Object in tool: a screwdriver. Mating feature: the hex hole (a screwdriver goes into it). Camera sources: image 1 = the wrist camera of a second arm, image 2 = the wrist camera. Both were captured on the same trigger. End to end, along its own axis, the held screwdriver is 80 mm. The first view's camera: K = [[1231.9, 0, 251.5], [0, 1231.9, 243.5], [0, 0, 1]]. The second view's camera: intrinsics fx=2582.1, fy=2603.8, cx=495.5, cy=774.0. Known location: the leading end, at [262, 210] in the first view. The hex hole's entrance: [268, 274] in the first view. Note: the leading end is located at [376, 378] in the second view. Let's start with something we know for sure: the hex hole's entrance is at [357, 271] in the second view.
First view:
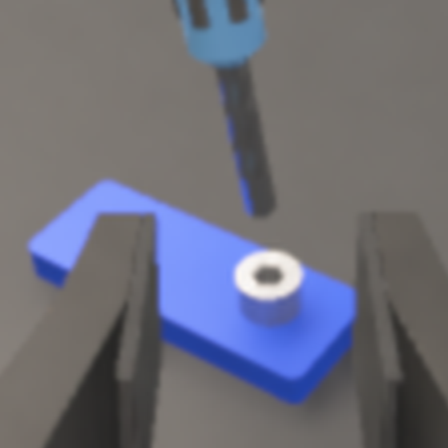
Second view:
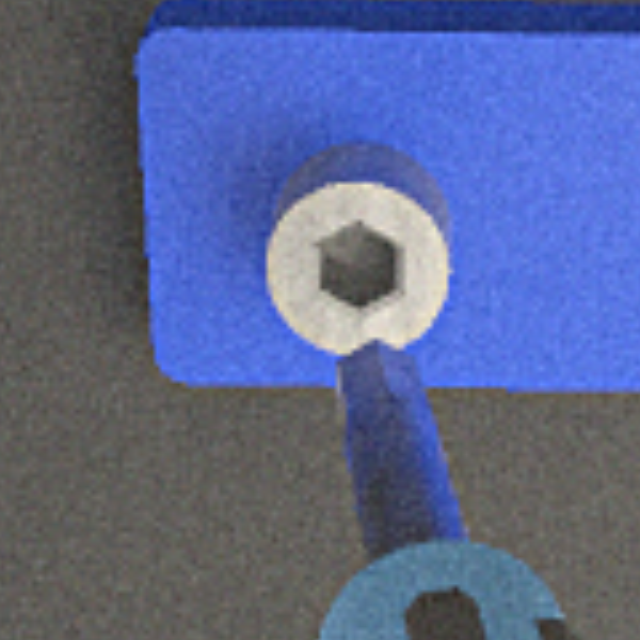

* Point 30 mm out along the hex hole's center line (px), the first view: [262, 162]
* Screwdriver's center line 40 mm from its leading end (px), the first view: [226, 37]
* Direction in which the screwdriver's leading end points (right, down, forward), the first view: [0.17, 0.77, 0.62]
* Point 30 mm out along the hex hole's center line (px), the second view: [336, 448]
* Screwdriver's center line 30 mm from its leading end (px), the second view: [424, 578]
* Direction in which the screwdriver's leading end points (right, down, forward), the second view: [-0.14, -0.52, 0.84]
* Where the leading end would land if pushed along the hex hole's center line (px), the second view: [384, 291]
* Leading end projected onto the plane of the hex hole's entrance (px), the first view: [265, 266]
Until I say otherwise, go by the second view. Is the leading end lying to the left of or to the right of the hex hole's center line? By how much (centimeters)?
Right, 0.21 cm
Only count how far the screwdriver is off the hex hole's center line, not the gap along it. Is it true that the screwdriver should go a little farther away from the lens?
No
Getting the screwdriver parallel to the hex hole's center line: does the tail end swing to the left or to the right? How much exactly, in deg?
Left, 8 degrees
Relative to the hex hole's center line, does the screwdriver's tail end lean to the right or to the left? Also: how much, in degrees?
Right, 8 degrees
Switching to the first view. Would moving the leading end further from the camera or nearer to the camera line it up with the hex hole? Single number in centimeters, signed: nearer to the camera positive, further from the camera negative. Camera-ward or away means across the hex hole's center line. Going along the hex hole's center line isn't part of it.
0.24
